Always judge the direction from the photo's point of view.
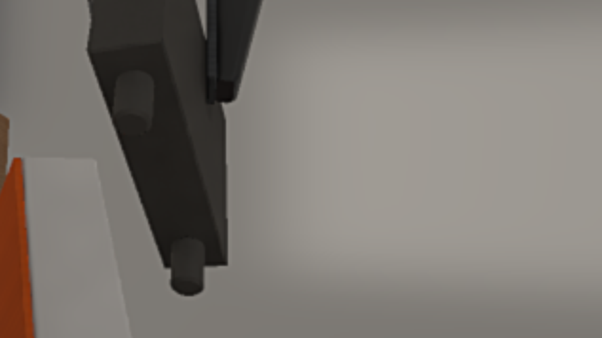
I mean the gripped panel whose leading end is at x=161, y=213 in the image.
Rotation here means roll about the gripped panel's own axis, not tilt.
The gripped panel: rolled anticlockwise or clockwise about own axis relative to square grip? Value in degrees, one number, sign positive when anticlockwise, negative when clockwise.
13

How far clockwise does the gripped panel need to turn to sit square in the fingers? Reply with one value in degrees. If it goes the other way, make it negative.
13
